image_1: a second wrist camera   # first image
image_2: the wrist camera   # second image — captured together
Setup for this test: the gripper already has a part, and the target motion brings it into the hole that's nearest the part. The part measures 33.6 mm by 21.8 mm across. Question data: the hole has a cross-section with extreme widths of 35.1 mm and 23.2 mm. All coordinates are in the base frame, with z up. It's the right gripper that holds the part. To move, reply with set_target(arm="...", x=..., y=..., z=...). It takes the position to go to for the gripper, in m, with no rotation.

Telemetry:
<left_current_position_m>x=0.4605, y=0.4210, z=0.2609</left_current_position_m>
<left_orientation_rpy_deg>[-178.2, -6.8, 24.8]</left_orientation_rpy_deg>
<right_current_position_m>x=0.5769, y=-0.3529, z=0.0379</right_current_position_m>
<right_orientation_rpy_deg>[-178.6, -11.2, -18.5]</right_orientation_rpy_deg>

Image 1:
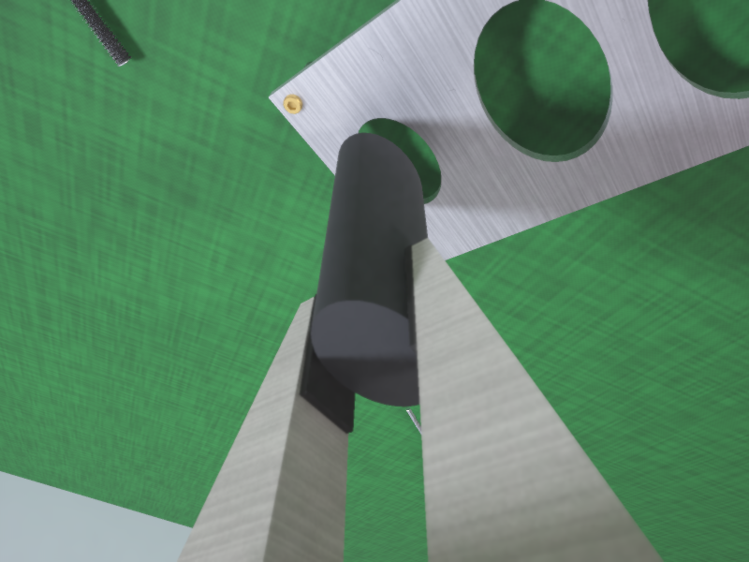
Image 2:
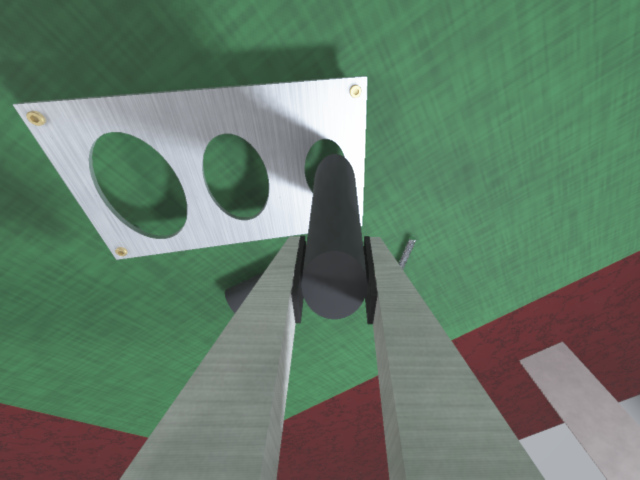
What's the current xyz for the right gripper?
x=0.5769, y=-0.3529, z=0.0379
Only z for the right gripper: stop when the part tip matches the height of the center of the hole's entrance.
set_target(arm="right", x=0.5769, y=-0.3529, z=0.0272)
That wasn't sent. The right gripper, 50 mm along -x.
set_target(arm="right", x=0.5269, y=-0.3529, z=0.0379)
